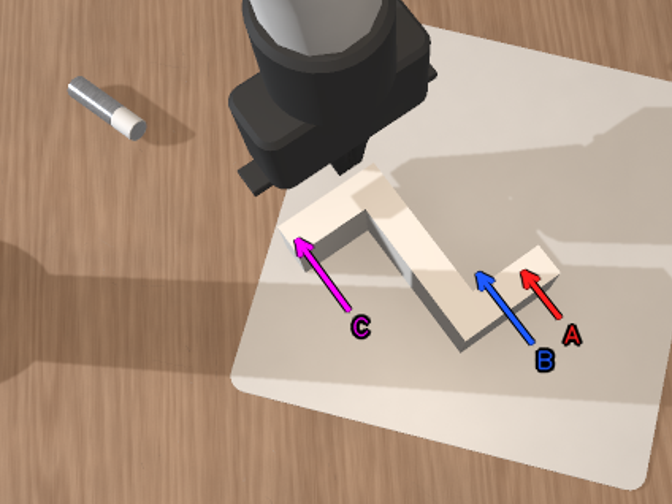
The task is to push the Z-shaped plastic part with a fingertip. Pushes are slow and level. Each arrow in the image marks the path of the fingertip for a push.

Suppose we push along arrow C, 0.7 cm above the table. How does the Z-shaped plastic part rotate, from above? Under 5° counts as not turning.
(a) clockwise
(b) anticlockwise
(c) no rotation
a

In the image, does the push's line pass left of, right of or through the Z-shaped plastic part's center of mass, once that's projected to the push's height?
Left of it

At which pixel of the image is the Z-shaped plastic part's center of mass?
(417, 259)

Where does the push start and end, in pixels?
From (348, 309) to (298, 240)
